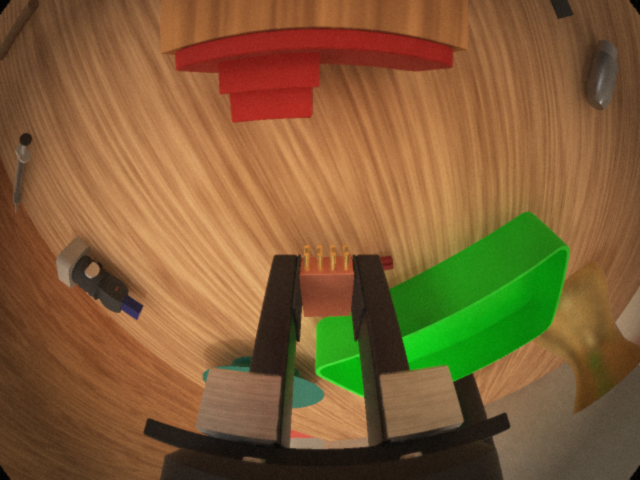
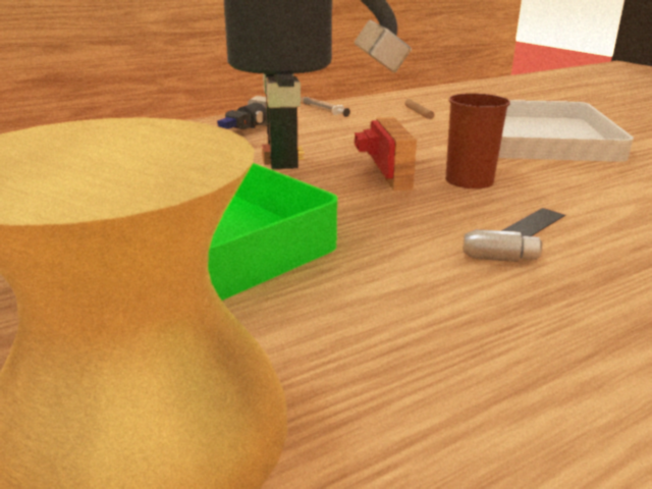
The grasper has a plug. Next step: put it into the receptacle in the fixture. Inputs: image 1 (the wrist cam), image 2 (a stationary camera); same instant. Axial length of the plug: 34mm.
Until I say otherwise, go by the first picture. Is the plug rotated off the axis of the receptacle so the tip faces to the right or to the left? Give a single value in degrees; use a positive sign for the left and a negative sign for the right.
1.4

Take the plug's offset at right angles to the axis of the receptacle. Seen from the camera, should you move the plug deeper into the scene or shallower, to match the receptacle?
Shallower

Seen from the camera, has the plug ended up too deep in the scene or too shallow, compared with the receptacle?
Too deep
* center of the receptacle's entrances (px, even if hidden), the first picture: x=274, y=117
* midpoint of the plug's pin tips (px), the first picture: x=326, y=250
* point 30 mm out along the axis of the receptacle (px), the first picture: x=280, y=208
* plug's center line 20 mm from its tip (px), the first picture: x=326, y=286
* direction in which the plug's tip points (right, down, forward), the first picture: [-0.02, -0.83, -0.56]
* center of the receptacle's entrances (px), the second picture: x=356, y=142
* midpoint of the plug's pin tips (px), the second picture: x=303, y=153
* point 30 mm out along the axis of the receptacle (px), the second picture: x=323, y=143
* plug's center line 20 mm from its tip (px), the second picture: x=279, y=153
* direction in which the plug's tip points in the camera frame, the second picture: [0.98, -0.06, 0.17]
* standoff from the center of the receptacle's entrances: 49.6 mm
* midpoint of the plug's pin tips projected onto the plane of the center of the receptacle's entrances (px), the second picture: x=359, y=150
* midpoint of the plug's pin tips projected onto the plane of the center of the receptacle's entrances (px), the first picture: x=328, y=115
